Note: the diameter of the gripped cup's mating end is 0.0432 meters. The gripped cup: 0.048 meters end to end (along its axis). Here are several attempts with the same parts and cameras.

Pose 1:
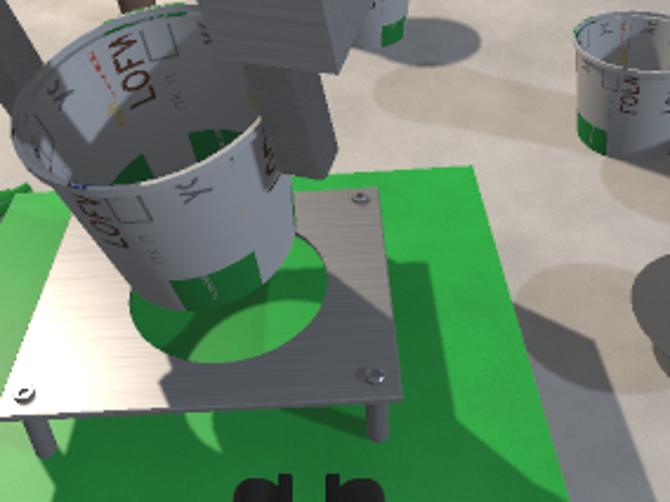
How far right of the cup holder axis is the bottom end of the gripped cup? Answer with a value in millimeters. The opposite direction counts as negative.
-2.8
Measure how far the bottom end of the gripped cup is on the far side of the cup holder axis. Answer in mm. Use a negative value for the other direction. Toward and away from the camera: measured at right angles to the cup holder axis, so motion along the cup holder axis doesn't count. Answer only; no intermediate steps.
1.8
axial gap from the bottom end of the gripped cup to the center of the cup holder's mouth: 15.6 mm

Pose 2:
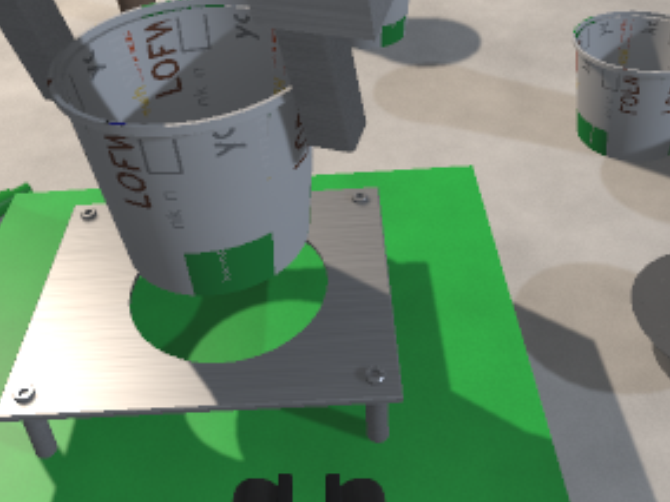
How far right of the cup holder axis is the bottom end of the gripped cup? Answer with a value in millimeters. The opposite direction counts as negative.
0.0
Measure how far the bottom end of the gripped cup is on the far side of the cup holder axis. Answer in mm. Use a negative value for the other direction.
0.0
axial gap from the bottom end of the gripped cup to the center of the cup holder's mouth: 17.7 mm

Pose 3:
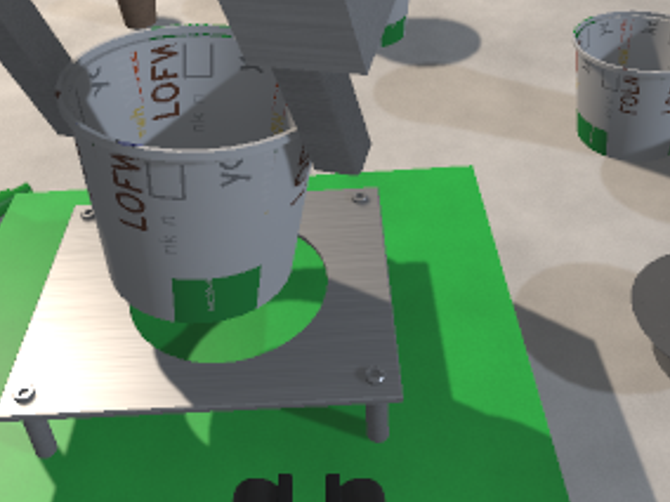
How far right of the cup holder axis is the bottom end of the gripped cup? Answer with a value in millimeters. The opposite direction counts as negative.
-5.2
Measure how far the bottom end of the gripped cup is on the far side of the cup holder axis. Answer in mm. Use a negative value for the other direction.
-2.5
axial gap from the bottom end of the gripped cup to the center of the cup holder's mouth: 12.5 mm

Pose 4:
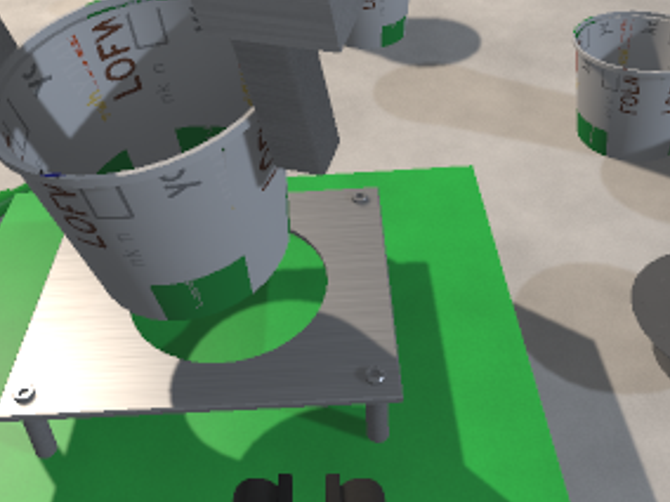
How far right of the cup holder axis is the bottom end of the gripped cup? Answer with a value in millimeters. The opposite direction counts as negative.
-6.0
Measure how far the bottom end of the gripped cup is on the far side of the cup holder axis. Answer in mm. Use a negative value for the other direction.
-10.0
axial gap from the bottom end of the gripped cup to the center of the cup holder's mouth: 25.1 mm

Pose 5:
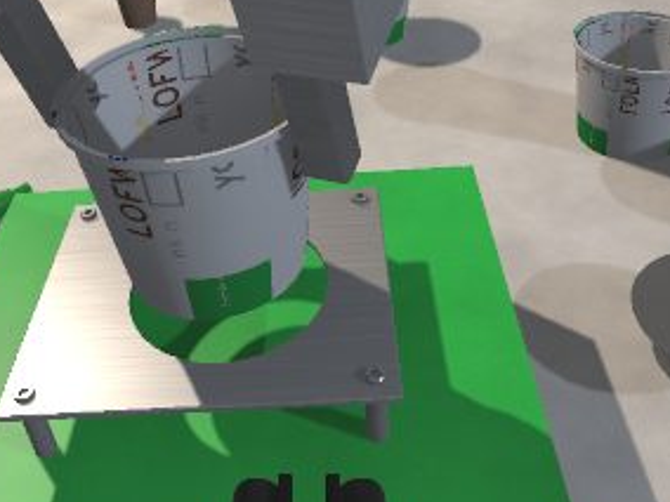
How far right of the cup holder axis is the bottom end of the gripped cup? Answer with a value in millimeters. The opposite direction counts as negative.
-1.1
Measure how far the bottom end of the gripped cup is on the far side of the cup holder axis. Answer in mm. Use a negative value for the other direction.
1.0
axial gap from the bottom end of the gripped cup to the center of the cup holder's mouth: 9.6 mm

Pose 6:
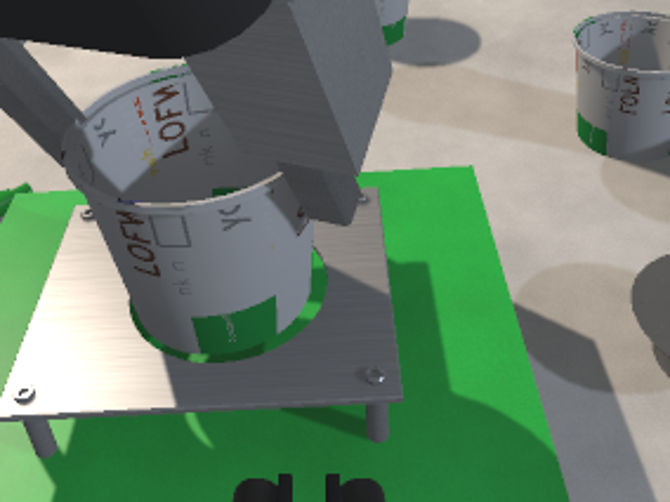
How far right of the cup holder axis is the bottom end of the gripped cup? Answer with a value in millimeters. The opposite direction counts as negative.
-1.2
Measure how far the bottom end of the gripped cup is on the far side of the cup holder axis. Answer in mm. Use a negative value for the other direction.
-1.7
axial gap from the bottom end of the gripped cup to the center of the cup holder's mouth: 1.3 mm

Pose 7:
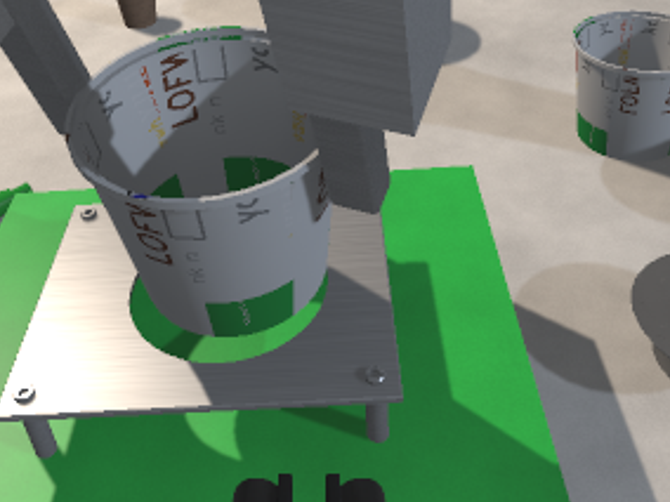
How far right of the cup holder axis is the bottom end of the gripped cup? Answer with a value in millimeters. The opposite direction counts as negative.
2.9
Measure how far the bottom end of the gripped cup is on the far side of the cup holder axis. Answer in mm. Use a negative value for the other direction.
-4.7
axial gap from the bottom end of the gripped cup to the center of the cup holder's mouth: 11.2 mm
